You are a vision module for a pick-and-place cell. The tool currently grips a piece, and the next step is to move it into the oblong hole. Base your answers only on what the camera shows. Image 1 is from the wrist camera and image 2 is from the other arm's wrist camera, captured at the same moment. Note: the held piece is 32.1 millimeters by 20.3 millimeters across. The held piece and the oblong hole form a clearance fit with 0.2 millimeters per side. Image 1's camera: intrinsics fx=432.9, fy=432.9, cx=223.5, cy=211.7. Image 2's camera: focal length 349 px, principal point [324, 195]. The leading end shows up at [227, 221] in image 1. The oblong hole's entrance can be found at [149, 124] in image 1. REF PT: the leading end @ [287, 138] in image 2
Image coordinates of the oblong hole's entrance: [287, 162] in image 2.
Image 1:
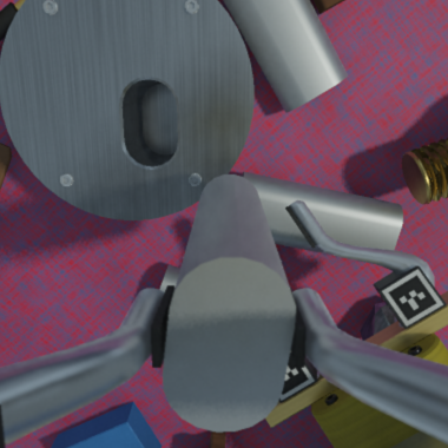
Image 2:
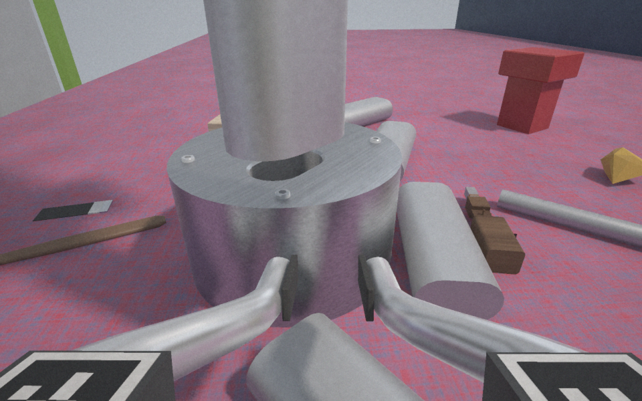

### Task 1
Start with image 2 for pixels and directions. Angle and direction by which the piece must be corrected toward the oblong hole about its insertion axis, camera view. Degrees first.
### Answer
8° counterclockwise

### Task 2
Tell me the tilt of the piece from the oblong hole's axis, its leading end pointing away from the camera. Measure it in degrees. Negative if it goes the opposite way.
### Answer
0

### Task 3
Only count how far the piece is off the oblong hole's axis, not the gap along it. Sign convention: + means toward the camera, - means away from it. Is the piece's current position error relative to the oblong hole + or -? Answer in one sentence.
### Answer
The error is +.

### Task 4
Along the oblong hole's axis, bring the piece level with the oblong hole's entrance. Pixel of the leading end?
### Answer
[292, 221]

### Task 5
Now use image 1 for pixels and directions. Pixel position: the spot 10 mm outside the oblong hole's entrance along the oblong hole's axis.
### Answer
[144, 125]

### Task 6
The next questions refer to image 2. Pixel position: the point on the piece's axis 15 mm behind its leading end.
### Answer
[284, 75]

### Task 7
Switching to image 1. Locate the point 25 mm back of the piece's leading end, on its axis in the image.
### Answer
[227, 245]

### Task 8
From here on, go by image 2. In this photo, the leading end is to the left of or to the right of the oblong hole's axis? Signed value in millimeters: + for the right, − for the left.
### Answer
+1

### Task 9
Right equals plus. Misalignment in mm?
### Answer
1 mm

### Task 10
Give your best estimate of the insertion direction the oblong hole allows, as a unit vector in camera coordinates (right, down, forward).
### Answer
[0.00, 0.87, 0.48]

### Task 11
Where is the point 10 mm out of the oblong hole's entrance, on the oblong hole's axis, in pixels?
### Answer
[285, 137]

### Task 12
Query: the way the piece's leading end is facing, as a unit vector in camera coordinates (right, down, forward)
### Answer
[0.00, 0.87, 0.49]

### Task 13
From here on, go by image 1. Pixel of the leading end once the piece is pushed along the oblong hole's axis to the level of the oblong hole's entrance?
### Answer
[227, 204]

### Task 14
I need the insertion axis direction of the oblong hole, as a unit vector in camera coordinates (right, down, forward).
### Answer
[0.01, -0.25, 0.97]

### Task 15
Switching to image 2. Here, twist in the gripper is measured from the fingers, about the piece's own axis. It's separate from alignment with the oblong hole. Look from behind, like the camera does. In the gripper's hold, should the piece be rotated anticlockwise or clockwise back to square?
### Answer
It should be rotated anticlockwise by 8 degrees.

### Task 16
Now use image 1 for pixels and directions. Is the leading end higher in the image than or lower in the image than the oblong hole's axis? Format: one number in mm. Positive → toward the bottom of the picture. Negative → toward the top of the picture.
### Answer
+31
